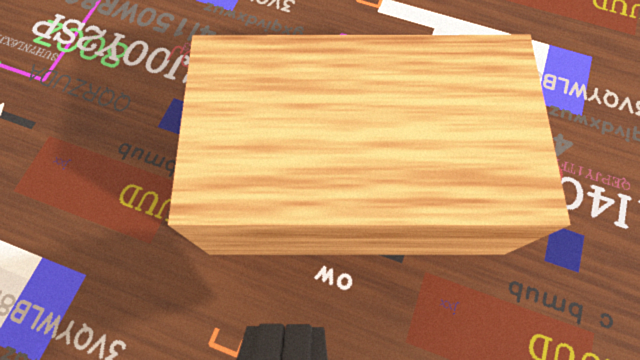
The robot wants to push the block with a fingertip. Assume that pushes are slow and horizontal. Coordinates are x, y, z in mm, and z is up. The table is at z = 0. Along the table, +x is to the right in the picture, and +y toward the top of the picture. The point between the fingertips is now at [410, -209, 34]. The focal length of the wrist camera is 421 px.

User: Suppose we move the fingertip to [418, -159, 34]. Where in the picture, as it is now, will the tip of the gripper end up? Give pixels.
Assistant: [314, 180]

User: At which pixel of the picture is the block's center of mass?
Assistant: [358, 152]

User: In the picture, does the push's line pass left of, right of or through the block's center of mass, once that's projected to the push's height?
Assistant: Left of it

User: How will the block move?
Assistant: It slides, and turns clockwise by about 10° (seen from above).

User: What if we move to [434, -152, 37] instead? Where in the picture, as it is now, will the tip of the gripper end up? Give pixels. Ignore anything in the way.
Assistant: [365, 155]
